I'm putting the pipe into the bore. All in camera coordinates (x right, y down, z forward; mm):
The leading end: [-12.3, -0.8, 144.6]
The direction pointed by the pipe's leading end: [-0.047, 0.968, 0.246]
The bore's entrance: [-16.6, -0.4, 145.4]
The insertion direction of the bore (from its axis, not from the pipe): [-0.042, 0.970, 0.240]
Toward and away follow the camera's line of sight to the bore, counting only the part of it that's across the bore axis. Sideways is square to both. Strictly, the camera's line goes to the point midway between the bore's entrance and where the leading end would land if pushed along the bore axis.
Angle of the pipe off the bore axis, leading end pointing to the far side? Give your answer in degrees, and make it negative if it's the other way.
0

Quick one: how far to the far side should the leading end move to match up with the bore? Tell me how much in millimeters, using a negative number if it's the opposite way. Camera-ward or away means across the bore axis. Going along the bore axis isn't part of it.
1

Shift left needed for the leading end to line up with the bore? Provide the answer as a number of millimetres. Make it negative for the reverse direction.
4
